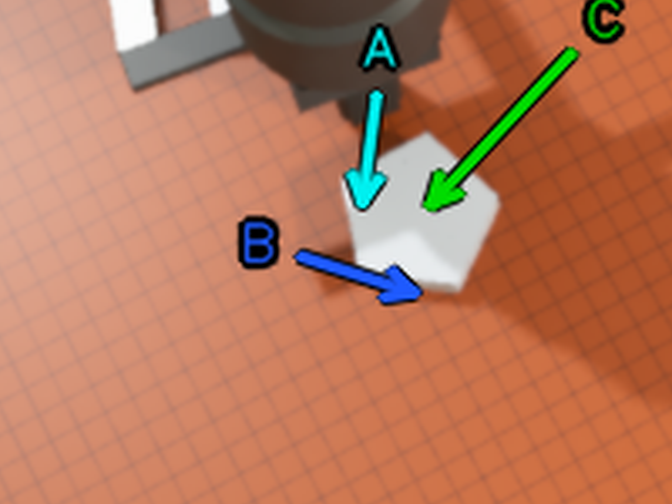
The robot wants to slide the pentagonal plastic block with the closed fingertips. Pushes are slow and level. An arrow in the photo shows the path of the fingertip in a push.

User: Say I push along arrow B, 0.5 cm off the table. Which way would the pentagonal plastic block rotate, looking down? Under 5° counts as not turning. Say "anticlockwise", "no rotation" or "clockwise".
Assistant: anticlockwise
